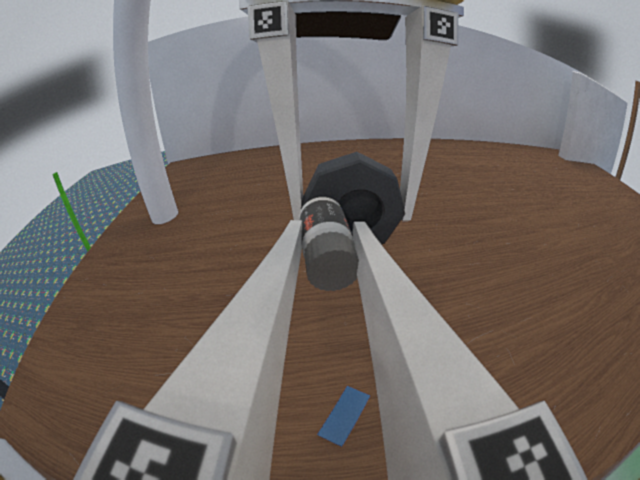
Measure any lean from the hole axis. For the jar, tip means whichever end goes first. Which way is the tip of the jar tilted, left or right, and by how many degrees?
Left, 7.7 degrees
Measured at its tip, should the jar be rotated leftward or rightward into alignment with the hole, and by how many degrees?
Rightward, 7.7°
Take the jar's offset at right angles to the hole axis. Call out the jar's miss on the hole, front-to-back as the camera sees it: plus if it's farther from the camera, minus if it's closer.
-5.1 mm
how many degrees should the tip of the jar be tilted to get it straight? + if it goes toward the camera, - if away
-2.2°
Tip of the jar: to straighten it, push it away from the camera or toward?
Away
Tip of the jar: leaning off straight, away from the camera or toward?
Toward
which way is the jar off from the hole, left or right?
left
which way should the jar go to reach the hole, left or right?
right
